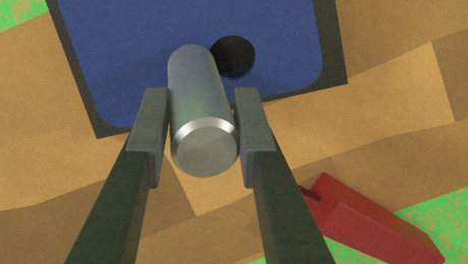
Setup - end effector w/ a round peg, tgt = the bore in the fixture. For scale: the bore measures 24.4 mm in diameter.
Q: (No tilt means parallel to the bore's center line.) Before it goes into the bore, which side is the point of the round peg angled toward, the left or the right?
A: It's angled toward the left.
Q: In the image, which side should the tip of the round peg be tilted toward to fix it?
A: Right
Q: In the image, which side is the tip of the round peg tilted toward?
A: Left
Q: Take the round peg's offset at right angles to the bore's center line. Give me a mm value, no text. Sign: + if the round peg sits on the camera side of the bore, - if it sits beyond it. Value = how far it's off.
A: -2
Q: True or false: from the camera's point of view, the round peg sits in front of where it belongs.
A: False
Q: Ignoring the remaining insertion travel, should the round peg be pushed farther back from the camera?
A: No.
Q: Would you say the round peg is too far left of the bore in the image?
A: Yes
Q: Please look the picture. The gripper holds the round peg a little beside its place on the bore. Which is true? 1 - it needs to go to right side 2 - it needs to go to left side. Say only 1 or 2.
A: 1
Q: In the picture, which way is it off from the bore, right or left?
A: left
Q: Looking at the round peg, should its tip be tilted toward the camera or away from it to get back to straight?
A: away
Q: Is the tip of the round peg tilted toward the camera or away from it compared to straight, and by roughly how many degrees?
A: Toward the camera, 3°
